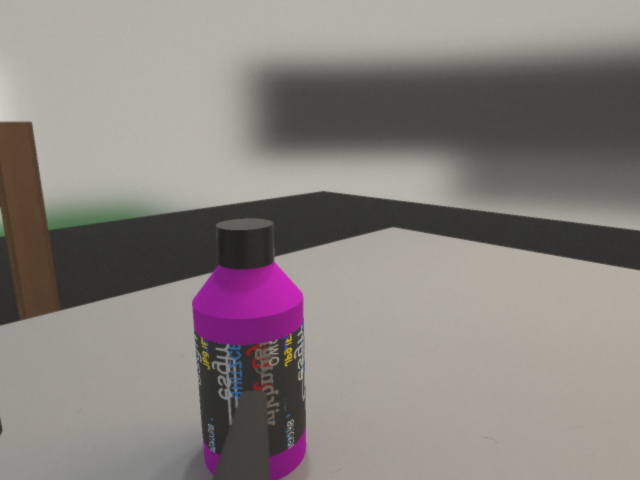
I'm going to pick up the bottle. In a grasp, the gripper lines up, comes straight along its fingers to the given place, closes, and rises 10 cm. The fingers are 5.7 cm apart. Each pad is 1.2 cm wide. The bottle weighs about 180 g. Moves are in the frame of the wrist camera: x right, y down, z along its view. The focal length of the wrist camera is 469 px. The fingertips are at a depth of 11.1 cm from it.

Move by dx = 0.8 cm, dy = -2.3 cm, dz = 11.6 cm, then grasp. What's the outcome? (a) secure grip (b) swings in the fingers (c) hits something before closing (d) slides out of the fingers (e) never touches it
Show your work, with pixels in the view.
Open fingertips: [181, 277] and [298, 275]
Their height above the table: 10.4 cm
Way in: clear.
The fingers overlap it by 1.1 cm from their tips.
They meet a corner or a slope.
That's too steep for friction to hold.
Answer: d

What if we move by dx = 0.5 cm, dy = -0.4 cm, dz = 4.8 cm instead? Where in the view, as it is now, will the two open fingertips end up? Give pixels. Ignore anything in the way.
[111, 351] and [280, 348]

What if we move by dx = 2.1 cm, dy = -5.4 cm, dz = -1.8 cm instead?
[43, 174] and [333, 170]

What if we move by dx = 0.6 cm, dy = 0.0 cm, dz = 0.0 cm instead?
[25, 415] and [267, 410]
